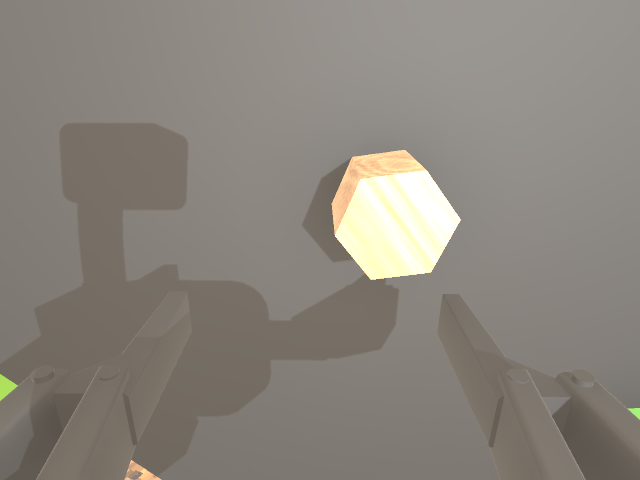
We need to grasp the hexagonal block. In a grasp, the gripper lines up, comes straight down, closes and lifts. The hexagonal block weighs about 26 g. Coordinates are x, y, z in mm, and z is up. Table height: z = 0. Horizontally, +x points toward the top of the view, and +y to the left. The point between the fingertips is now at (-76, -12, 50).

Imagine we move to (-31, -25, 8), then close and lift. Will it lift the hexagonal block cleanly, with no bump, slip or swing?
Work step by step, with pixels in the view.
Open fingertips: (240, 153) and (455, 155)
Their height above the table: 8 mm
Way in: clear.
The fingers overlap it by 29 mm from their tips.
They meet a corner or a slope.
That's too steep for friction to hold.
Answer: No

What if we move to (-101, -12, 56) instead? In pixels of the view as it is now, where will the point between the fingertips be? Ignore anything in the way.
(315, 386)

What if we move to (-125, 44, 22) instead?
(186, 376)

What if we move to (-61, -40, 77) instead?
(418, 316)
